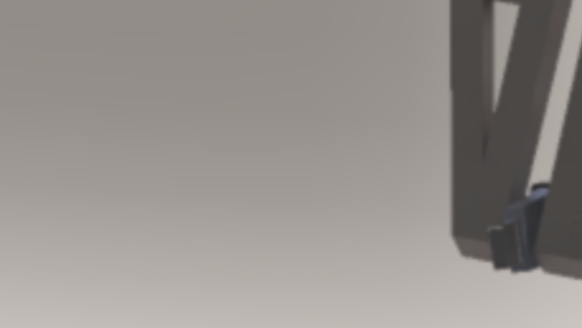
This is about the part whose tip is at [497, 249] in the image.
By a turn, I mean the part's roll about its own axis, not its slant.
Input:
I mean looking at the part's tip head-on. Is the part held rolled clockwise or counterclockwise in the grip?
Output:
counterclockwise
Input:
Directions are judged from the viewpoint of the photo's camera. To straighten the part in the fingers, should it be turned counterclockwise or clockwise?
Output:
clockwise
